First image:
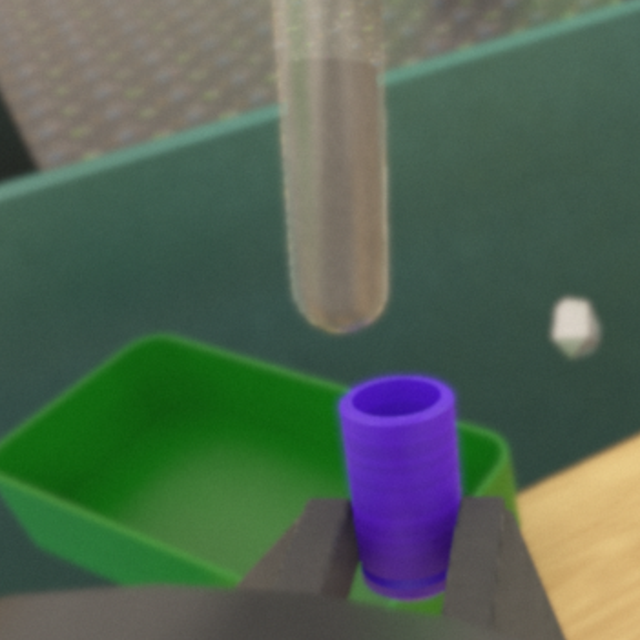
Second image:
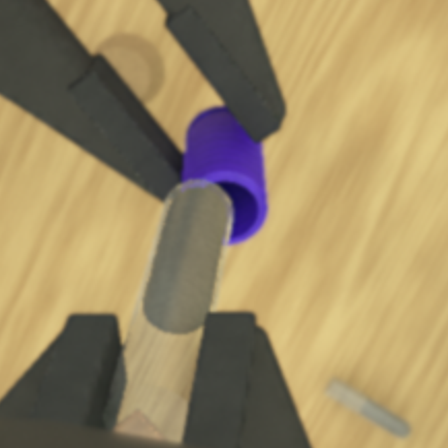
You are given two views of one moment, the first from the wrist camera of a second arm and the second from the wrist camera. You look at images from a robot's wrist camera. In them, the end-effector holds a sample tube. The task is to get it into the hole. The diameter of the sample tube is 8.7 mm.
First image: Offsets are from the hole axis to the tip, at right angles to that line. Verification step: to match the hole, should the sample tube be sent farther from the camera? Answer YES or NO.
YES

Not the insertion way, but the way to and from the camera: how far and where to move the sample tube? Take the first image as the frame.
8.1 mm farther from the camera

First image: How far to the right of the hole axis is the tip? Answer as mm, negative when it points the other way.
-4.7

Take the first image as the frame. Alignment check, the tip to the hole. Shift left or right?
Right

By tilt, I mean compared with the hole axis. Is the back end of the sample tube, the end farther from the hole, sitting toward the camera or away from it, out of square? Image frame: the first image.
Toward the camera

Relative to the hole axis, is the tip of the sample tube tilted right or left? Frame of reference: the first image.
Left

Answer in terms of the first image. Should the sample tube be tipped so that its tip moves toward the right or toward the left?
Its tip should move toward the right.
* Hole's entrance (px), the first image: [396, 397]
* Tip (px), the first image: [342, 327]
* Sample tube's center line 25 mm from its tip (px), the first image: [330, 54]
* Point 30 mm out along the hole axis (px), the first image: [368, 115]
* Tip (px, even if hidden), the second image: [201, 197]
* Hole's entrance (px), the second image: [224, 210]
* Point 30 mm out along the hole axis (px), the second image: [226, 338]
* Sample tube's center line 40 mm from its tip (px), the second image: [153, 404]
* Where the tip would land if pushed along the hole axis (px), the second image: [202, 155]
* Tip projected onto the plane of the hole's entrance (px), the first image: [355, 435]

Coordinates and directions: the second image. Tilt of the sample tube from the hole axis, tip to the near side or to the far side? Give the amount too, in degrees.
Near side, 0.5°

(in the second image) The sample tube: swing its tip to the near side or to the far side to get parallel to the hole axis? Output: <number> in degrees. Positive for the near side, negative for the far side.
-0.5
